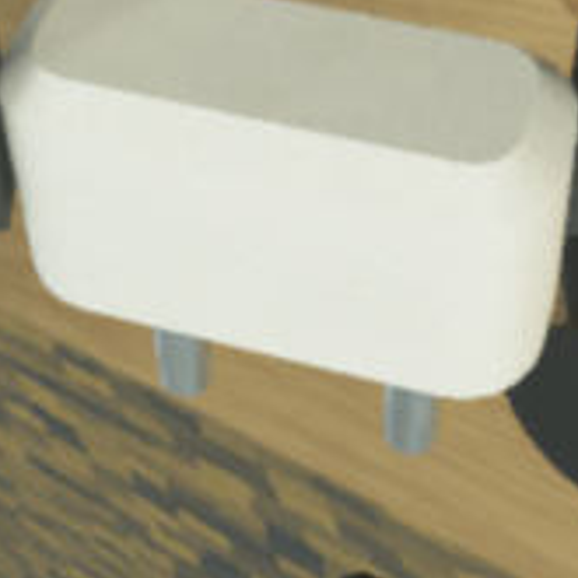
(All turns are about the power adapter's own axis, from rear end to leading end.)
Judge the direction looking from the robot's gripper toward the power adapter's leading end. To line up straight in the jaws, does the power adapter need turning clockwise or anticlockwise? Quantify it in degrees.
17 degrees anticlockwise

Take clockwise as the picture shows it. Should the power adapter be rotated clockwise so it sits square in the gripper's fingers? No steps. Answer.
No

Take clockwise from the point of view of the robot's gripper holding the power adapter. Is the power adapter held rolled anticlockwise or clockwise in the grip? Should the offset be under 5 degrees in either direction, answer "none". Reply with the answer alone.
Clockwise

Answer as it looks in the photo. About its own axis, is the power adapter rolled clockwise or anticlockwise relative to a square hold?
Clockwise
